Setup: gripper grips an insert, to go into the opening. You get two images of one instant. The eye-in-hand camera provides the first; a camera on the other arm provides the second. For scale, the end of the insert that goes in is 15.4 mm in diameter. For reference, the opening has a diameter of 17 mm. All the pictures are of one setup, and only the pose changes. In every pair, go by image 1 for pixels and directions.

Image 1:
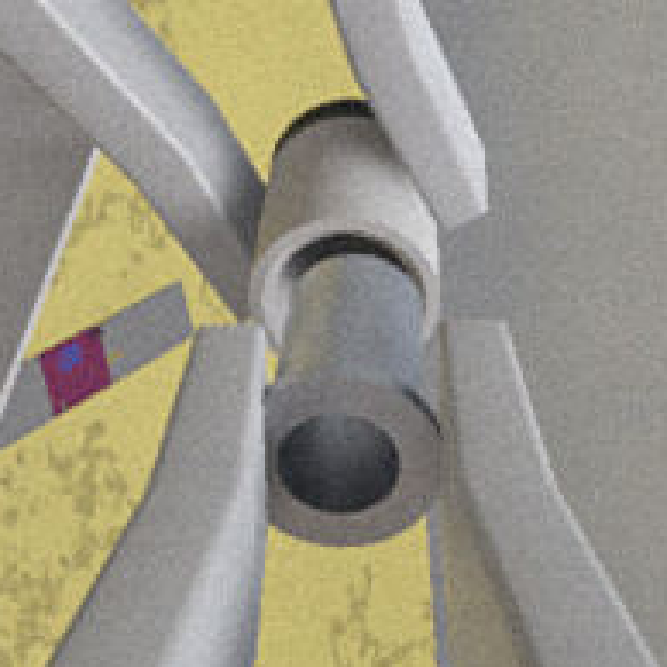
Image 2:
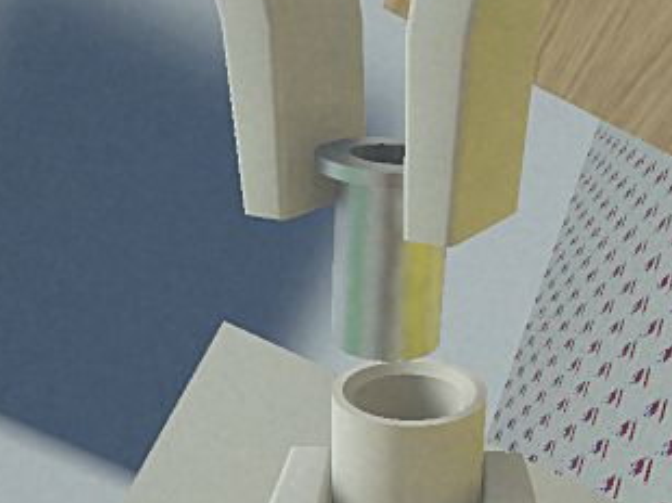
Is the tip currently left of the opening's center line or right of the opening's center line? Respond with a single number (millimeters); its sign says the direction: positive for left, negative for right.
-1

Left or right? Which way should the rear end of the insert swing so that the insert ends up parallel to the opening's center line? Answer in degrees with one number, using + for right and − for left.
2

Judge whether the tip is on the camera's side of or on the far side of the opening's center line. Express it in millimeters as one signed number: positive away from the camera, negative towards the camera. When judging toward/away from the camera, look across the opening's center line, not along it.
-5

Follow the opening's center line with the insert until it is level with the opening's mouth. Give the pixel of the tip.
(358, 269)

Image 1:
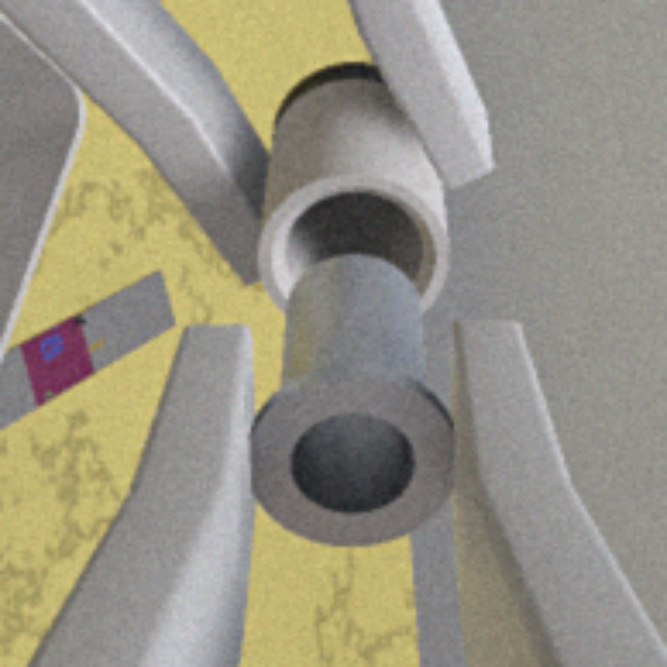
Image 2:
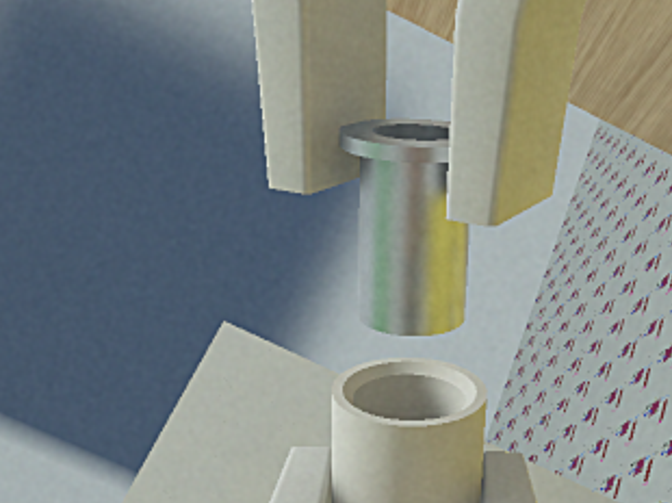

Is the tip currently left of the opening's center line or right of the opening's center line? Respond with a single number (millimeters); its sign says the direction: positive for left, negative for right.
0

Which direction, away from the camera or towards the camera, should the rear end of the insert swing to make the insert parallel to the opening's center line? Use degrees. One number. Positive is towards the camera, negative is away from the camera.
0

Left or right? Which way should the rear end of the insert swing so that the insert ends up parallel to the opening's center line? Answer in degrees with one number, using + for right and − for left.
0

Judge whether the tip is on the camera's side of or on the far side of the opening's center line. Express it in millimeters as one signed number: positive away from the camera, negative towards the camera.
0

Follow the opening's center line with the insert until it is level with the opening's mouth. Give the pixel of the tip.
(354, 259)

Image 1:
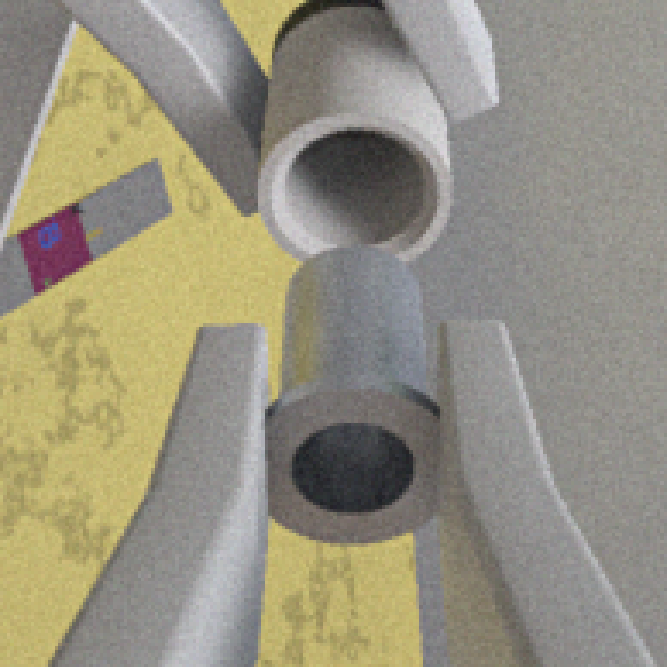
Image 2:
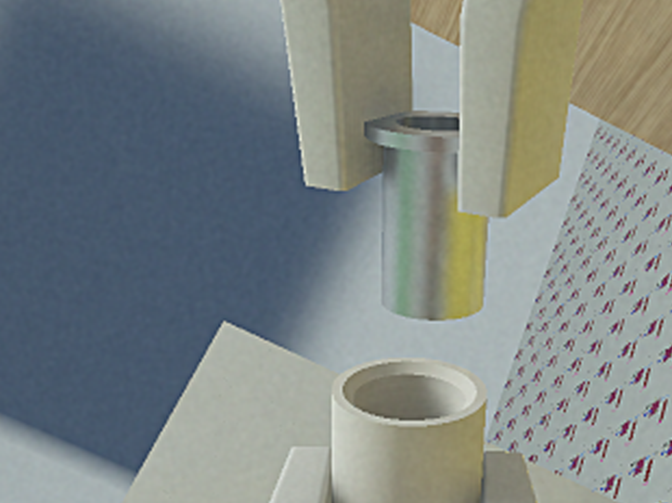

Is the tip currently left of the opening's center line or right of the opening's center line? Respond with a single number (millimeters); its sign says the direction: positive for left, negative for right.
0

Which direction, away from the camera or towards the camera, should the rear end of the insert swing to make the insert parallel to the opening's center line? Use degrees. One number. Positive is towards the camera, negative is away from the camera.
0

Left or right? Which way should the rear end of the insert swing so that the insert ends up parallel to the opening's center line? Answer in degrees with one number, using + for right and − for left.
0

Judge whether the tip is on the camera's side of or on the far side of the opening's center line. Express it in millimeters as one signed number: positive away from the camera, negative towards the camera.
6

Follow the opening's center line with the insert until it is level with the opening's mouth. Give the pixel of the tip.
(353, 237)

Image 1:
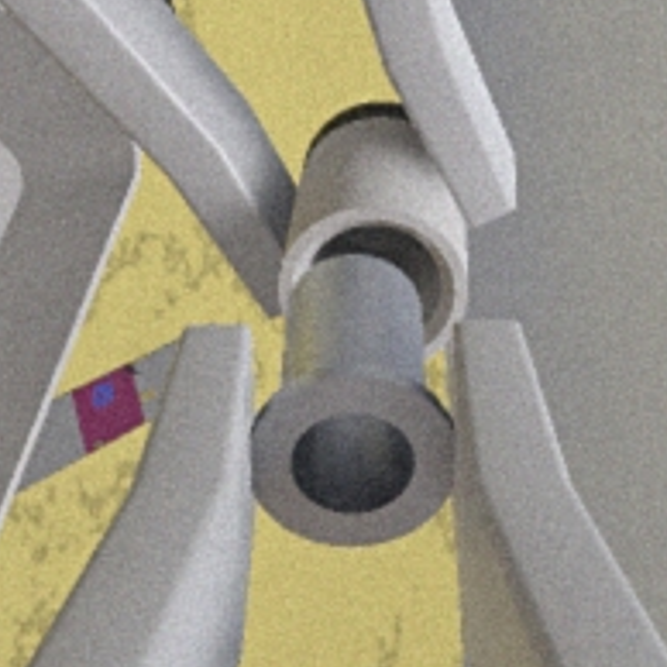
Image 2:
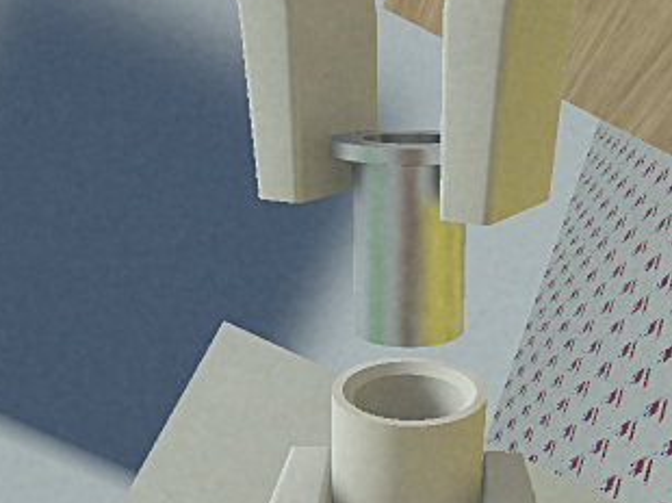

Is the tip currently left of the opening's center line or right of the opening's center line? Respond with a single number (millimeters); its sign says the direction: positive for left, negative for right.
2

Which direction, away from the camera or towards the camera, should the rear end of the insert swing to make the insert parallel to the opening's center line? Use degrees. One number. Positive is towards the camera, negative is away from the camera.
2

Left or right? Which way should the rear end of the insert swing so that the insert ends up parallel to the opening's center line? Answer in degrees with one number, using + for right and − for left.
-3

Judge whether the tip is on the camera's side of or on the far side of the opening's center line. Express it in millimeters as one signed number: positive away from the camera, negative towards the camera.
-4

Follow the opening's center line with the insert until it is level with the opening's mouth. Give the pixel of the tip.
(359, 264)

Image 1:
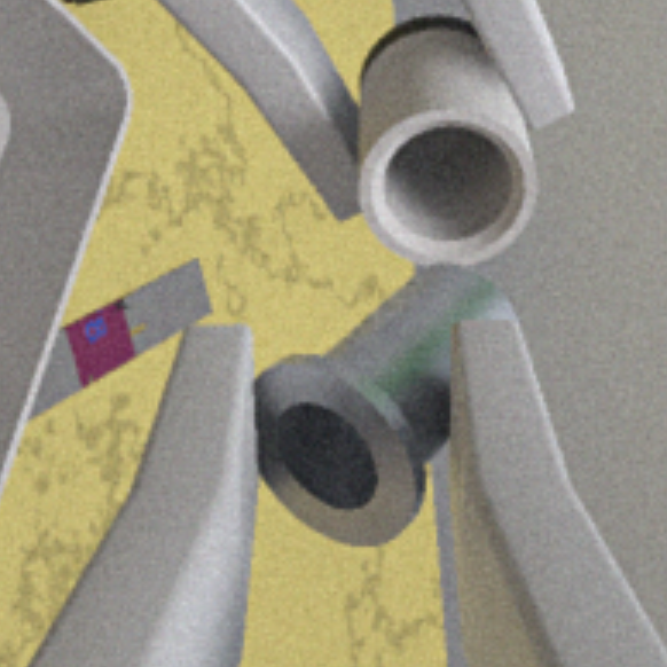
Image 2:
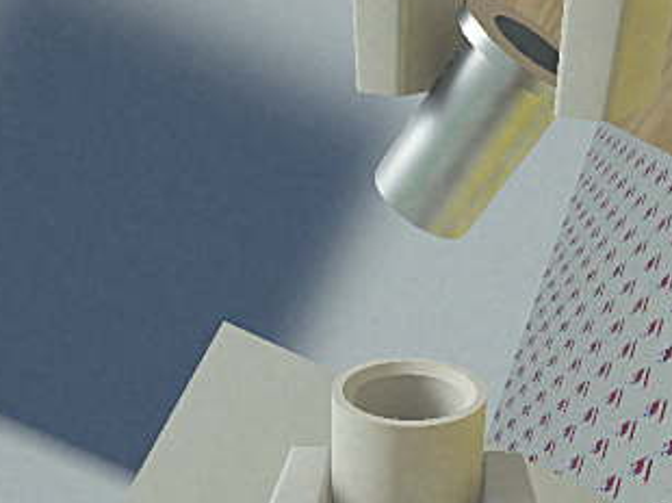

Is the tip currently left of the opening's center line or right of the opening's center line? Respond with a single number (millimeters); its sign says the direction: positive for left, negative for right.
0

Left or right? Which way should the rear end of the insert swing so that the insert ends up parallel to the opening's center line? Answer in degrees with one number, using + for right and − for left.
34

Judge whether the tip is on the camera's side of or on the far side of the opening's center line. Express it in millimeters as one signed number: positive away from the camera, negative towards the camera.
2

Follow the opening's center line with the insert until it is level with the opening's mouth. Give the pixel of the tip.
(448, 204)

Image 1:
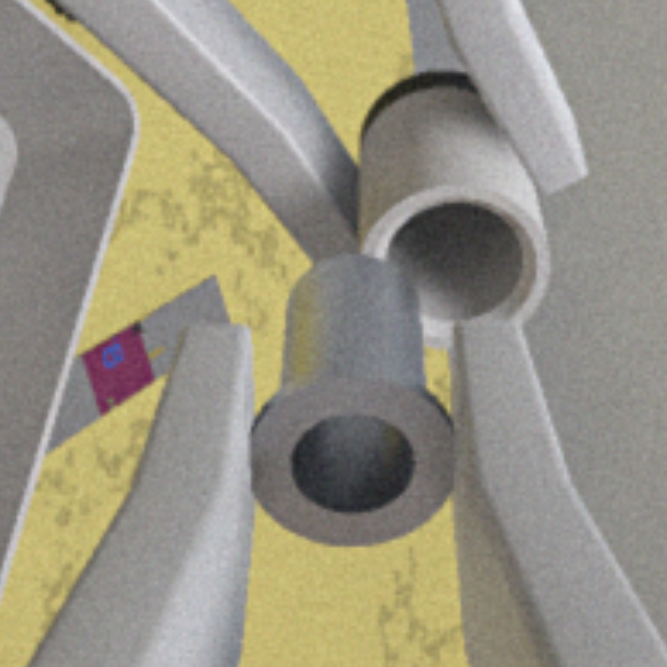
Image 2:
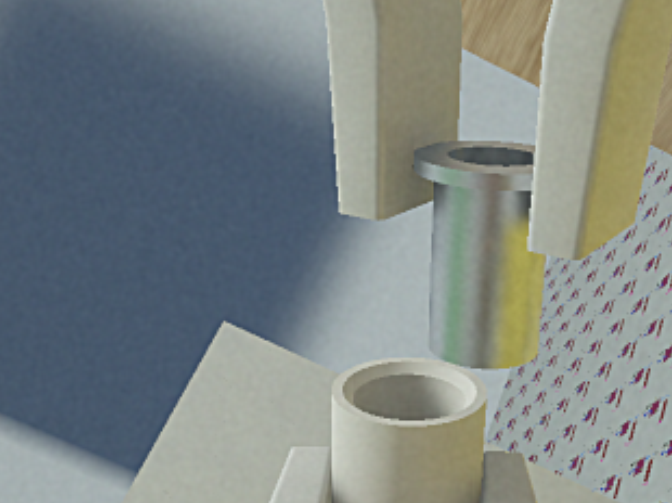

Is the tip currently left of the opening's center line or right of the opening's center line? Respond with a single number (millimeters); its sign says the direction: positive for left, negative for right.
12

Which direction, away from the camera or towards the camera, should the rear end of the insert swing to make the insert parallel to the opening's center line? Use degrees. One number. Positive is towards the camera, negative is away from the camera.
0

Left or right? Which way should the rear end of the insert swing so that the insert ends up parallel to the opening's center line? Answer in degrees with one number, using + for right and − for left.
0

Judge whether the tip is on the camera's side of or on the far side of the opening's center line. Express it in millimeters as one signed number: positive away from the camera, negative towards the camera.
-2

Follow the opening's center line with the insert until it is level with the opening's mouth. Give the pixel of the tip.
(353, 264)
